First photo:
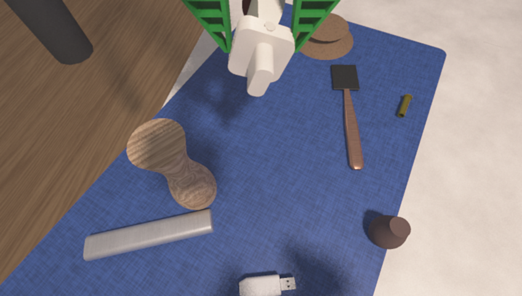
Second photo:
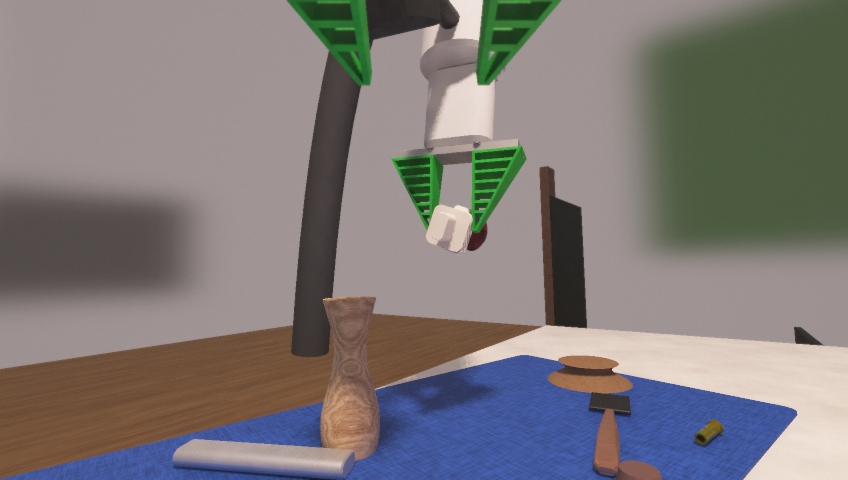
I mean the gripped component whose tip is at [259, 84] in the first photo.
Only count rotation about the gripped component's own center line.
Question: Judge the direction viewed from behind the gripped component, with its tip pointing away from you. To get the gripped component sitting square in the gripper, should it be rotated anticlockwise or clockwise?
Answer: Clockwise
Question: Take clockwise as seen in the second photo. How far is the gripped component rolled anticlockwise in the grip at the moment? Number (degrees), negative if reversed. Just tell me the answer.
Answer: -19
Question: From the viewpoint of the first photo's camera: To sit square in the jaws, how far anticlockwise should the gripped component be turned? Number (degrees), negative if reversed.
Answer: +19
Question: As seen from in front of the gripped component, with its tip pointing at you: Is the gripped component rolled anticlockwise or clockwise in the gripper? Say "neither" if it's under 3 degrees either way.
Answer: Clockwise
